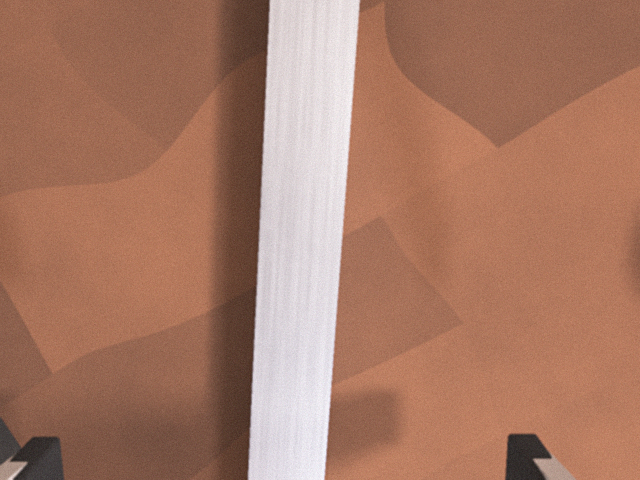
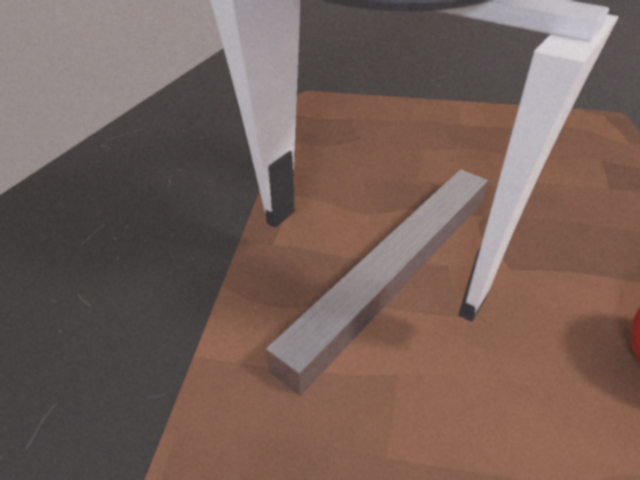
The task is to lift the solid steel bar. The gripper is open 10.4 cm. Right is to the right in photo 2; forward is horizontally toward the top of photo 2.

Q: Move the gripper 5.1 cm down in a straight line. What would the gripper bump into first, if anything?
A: The table
